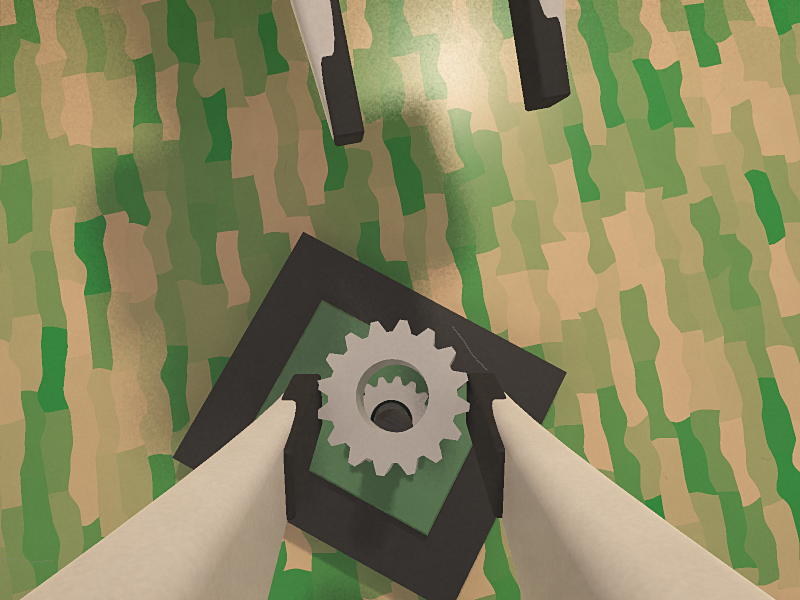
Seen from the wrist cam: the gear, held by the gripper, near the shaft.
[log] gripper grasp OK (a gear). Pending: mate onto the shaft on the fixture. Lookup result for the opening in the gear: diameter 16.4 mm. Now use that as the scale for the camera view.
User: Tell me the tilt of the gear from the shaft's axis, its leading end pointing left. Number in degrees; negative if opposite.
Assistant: -5.6
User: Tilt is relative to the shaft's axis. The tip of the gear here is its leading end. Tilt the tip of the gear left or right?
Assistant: Left
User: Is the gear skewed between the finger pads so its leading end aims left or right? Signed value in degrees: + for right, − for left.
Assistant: 4.6
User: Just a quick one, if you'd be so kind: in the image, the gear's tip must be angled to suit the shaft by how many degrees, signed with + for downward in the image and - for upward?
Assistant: -4.2°
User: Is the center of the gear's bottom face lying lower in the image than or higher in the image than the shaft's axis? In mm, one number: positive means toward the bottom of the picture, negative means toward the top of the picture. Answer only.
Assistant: -11.6
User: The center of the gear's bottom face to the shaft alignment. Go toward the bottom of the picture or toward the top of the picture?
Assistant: down
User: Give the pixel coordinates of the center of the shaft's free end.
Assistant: (393, 430)
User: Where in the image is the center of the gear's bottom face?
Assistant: (396, 398)
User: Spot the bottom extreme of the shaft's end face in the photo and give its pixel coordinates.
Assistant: (392, 445)
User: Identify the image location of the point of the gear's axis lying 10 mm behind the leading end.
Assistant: (393, 396)
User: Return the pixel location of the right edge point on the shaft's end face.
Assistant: (407, 430)
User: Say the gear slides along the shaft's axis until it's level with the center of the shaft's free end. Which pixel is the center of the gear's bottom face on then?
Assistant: (393, 393)
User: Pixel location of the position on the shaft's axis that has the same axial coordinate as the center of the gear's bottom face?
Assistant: (395, 446)
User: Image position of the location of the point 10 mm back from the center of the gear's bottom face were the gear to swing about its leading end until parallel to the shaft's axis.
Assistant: (397, 399)
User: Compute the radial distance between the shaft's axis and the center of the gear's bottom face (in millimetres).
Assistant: 11.6 mm
